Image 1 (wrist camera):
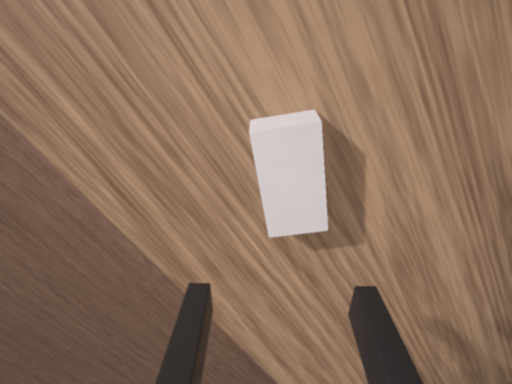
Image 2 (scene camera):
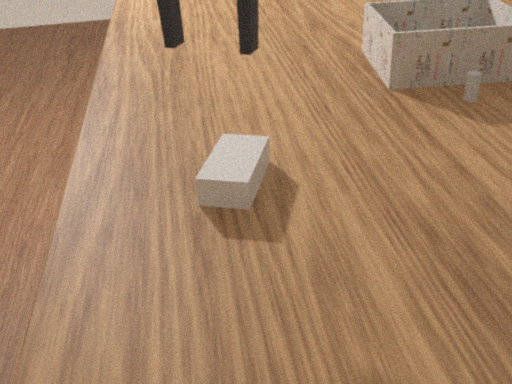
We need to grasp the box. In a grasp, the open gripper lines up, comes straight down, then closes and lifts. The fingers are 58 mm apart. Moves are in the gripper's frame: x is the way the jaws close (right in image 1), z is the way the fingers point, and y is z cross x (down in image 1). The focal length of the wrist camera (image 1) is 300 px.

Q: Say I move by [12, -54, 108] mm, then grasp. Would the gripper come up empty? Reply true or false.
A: true

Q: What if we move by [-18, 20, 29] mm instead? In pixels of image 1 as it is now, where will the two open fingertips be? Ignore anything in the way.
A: [189, 278] and [297, 280]
